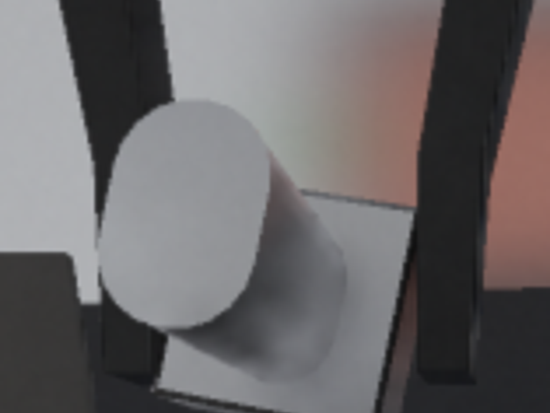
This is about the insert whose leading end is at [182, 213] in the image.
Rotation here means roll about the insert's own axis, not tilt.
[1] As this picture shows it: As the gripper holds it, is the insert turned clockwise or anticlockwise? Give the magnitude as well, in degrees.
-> clockwise, 11°
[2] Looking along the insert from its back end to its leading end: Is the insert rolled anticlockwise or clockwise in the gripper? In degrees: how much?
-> anticlockwise, 11°
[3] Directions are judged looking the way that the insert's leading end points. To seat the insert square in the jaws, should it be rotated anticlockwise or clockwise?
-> clockwise
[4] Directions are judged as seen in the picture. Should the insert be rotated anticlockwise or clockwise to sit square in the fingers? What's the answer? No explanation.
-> anticlockwise
